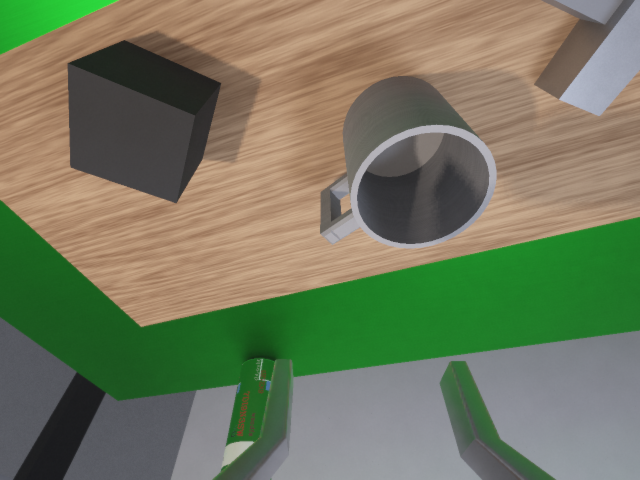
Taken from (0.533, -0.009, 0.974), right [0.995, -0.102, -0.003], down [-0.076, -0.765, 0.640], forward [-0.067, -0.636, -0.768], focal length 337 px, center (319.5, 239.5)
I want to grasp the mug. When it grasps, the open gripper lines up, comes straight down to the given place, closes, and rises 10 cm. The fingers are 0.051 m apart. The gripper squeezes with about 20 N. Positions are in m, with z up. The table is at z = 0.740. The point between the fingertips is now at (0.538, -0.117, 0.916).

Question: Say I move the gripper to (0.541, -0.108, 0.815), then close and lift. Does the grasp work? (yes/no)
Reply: yes
